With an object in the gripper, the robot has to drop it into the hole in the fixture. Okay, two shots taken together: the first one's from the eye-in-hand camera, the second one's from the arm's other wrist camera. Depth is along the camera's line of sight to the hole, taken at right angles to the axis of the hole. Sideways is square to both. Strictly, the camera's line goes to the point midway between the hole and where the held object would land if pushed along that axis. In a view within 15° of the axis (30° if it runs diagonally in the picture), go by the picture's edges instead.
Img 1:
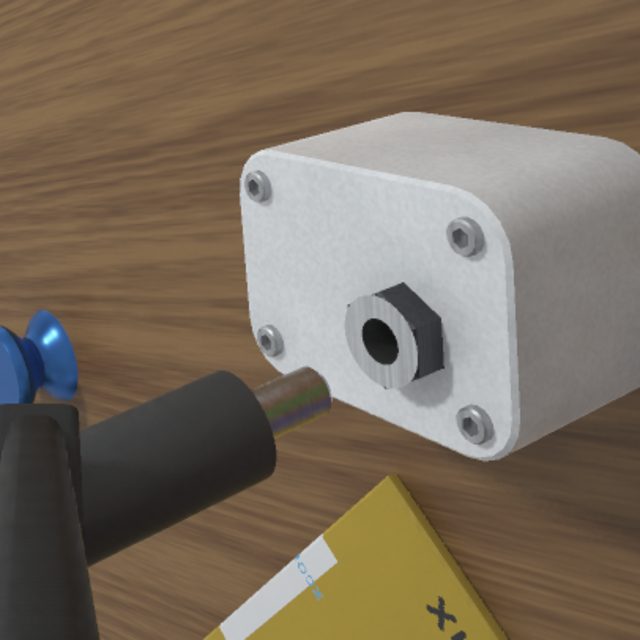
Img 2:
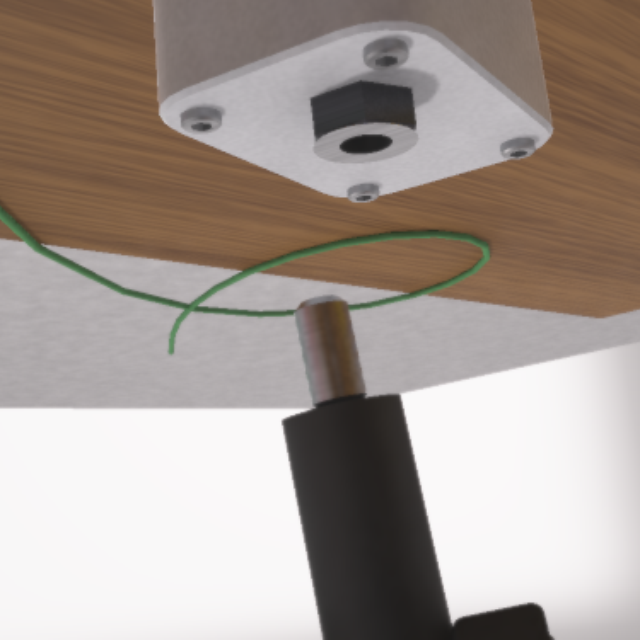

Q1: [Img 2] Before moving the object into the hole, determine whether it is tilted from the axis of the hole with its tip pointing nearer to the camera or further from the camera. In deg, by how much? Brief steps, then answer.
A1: If it were straight, the object would be seen about 77° from end-on
It's seen about 78° from end-on
Its tail end leans 78 - 77 = 1° further from the camera, so its tip points nearer to the camera
Final answer: 1 degree nearer

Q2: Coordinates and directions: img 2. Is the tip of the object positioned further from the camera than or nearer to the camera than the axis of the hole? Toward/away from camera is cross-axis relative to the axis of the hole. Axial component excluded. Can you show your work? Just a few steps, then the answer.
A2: Img 2: tip at (319, 300), hole at (365, 143)
Img 1: tip at (319, 387), hole at (380, 341)
Let g be the gap along the axis, d the offset away from img 2's camera, and s the offset to the right in img 2
s ≈ -6.7 mm
In img 2 it looks 15.1 mm out along the axis: 0.93 g + 0.36 d + 0.01 s = 15.1
In img 1 it looks 2.1 mm across the axis (down is positive): -0.87 d + 0.49 s = 2.1
Solving: g = 18.7 mm, d = -6.2 mm
Final answer: Nearer

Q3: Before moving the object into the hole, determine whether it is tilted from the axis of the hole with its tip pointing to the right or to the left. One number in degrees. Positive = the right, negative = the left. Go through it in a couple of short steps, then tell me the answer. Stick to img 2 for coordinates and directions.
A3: Tip at (319, 300)
30 mm back along its center line: (383, 610)
If it were straight, that would be at (350, 616)
The difference has a component of 33.3 px to the right
At about 10.82 px/mm, that's 33.3 / 10.82 = 3.1 mm
Its tail end leans asin(3.1 / 30) = 6° that way, so its tip points to the left
Final answer: -6

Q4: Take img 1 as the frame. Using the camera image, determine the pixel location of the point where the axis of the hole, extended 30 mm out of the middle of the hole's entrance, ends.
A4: (191, 417)

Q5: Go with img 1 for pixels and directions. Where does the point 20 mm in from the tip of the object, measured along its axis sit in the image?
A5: (170, 457)

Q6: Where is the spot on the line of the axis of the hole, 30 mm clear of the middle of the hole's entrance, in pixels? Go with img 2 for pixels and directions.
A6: (397, 412)

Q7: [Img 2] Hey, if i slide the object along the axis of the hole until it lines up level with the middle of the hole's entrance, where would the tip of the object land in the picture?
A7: (302, 129)

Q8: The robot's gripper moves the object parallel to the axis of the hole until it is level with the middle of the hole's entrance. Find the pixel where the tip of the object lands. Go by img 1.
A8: (434, 339)

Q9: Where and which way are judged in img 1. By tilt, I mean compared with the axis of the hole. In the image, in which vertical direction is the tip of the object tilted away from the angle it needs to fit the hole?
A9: Up

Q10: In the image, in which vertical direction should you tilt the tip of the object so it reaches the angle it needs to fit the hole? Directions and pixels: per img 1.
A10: Down
